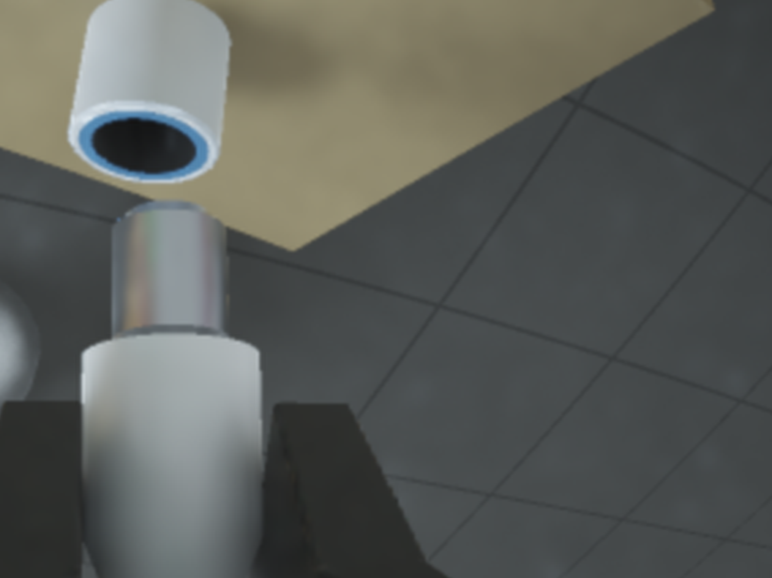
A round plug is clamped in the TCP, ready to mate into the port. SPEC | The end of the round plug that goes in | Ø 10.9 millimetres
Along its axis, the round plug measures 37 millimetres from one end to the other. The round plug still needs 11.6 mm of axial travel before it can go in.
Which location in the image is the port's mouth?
x=143, y=146
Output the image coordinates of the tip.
x=168, y=215
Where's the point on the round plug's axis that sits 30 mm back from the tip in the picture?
x=172, y=532
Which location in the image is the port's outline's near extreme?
x=146, y=118
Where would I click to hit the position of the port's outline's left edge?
x=90, y=139
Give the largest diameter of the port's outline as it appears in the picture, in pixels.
107 px
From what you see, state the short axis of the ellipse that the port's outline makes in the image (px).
55 px
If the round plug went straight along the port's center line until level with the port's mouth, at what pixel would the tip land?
x=180, y=115
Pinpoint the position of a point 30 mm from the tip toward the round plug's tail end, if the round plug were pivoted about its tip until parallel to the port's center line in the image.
x=126, y=525
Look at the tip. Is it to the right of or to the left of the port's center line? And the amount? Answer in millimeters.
Right, 3.4 mm
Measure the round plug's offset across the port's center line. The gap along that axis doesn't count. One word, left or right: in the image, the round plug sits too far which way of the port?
right
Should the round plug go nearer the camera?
No
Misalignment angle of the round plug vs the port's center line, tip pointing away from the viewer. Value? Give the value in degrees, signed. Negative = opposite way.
-5
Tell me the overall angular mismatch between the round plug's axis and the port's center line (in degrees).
10°
